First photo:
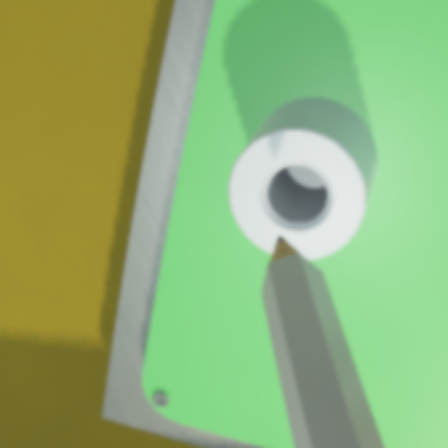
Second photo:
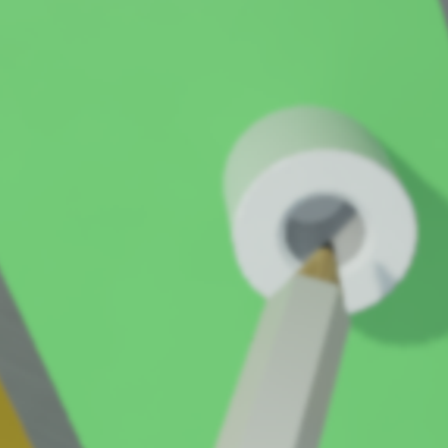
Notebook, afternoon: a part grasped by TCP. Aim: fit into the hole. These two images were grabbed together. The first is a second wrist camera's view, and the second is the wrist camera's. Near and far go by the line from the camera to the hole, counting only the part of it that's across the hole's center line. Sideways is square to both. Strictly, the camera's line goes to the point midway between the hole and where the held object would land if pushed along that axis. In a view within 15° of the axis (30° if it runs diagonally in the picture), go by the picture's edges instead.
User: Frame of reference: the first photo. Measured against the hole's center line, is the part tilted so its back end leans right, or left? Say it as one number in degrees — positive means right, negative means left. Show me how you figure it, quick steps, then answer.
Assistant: Leading end at (280, 238)
50 mm back along its center line: (318, 379)
If it were straight, that would be at (217, 372)
The difference has a component of 95.1 px right
At about 7.38 px/mm, that's 95.1 / 7.38 = 12.9 mm
Its back end leans asin(12.9 / 50) = 15° that way, so its leading end points left
Answer: 15

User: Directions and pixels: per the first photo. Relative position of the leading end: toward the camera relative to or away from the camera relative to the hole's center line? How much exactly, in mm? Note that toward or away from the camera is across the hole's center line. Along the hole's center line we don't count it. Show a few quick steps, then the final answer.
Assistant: The first photo: leading end at (280, 238), hole at (296, 196)
The second photo: leading end at (329, 243), hole at (326, 236)
Let g be the gap along the axis, d the offset away from the first photo's camera, and s the offset to the right in the first photo
s ≈ 0.7 mm
In the first photo it looks 7.9 mm out along the axis: 0.36 g + 0.93 d = 7.9
In the second photo it looks 1.1 mm out along the axis: 0.36 g - 0.91 d - 0.2 s = 1.1
Solving: g = 12.6 mm, d = 3.6 mm
Answer: Away, 3.6 mm
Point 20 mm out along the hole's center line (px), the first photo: (277, 235)
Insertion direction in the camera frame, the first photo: [0.02, -0.32, 0.95]
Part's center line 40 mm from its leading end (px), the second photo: (281, 401)
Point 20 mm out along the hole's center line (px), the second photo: (343, 287)
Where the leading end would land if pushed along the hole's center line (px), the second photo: (319, 213)
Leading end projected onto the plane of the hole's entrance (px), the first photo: (291, 213)
